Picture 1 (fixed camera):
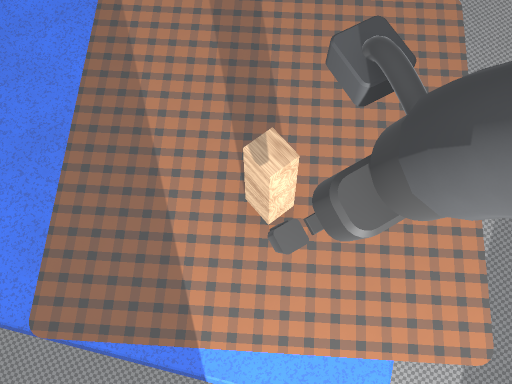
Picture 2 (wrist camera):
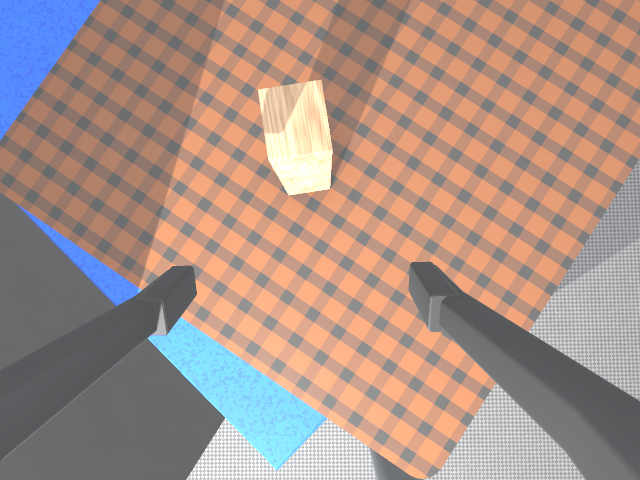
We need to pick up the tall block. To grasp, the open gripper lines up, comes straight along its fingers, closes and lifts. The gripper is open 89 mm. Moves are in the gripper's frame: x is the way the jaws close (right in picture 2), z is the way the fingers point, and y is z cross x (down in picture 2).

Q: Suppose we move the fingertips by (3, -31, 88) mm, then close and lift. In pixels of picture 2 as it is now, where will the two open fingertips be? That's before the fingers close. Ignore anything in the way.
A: (240, 177) and (384, 175)

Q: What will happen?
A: It slips out as the fingers close.

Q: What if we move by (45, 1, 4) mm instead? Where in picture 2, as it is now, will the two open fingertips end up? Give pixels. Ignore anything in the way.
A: (304, 277) and (513, 274)
